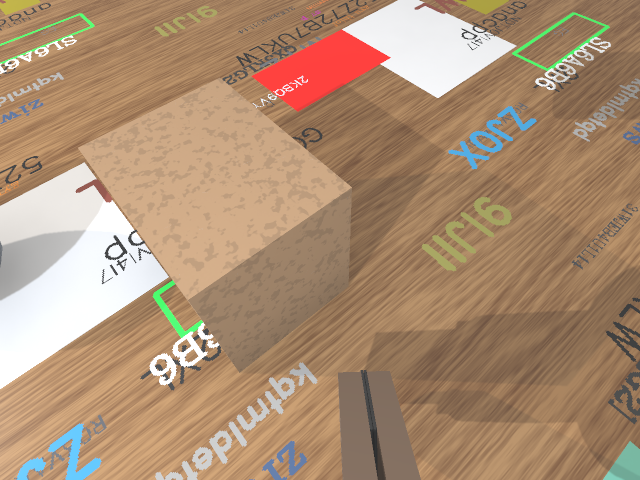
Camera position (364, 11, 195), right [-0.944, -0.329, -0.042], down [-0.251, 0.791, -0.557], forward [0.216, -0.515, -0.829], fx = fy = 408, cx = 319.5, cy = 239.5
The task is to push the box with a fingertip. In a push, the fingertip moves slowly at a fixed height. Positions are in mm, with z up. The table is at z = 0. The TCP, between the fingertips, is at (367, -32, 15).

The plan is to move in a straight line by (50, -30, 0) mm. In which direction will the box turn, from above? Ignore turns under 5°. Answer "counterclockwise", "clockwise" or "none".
none

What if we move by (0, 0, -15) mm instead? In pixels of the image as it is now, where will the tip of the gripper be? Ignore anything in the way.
(362, 401)

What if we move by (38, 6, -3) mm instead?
(275, 379)
